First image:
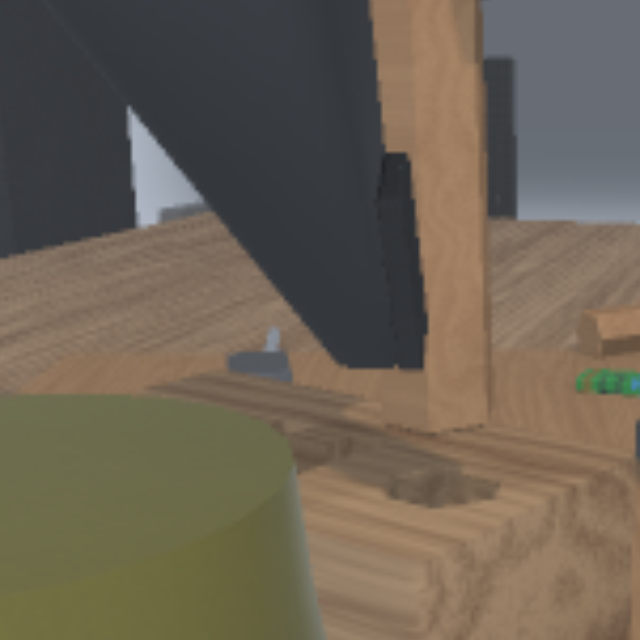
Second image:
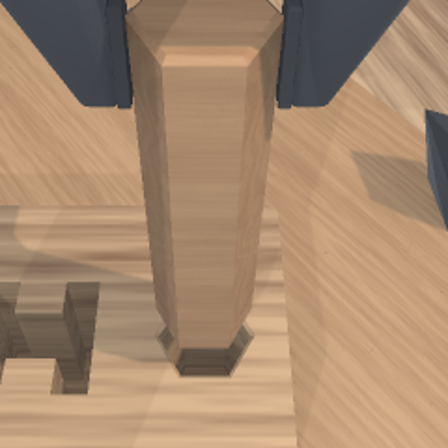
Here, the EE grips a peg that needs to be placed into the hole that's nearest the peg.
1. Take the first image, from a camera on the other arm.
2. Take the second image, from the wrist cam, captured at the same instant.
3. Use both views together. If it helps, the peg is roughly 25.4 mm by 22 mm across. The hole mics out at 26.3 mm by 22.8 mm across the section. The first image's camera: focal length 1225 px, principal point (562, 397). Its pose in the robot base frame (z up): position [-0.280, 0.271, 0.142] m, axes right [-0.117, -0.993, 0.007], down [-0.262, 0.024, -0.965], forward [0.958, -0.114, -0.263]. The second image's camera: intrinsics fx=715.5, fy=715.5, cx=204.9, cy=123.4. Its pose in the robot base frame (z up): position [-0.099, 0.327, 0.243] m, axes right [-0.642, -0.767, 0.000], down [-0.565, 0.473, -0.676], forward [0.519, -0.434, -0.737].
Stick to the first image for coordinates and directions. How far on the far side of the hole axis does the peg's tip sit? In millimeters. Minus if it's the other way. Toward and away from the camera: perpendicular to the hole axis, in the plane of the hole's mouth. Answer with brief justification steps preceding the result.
The first image: bottom at (439, 419), hole at (442, 486)
The second image: bottom at (203, 310), hole at (204, 335)
Let g be the gap along the axis, d the offset away from the first image's camera, and s the offset to the right in the first image
s ≈ -0.3 mm
In the first image it looks 14.3 mm out along the axis: 0.94 g + 0.33 d = 14.3
In the second image it looks -0.2 mm across the axis (right is positive): -0.63 d + 0.78 s = -0.2
Solving: g = 15.2 mm, d = -0.1 mm
Final answer: -0.1
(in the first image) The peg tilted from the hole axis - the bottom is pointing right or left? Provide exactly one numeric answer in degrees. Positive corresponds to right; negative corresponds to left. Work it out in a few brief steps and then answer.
Bottom at (439, 419)
50 mm back along its center line: (429, 183)
If it were straight, that would be at (434, 182)
The difference has a component of 5.4 px left
At about 4.98 px/mm, that's 5.4 / 4.98 = 1.1 mm
Its tail end leans asin(1.1 / 50) = 1° that way, so its bottom points right
Final answer: 1
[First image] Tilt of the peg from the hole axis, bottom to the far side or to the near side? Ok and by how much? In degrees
Far side, 2°
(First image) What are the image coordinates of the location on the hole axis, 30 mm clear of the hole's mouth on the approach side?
(439, 351)
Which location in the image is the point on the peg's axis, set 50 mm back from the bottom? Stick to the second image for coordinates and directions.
(204, 205)
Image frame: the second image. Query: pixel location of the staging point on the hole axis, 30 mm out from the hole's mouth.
(204, 280)
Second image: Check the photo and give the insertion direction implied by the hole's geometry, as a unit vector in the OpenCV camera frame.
[0.00, 0.68, 0.74]
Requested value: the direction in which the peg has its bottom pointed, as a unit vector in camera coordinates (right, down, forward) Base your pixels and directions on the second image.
[0.00, 0.65, 0.76]
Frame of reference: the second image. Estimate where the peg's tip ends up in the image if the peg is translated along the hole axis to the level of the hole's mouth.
(204, 336)
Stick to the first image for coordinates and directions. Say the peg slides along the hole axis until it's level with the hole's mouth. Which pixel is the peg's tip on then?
(440, 486)
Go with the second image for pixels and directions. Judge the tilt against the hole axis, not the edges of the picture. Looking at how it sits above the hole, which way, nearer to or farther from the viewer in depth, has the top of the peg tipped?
Toward the viewer
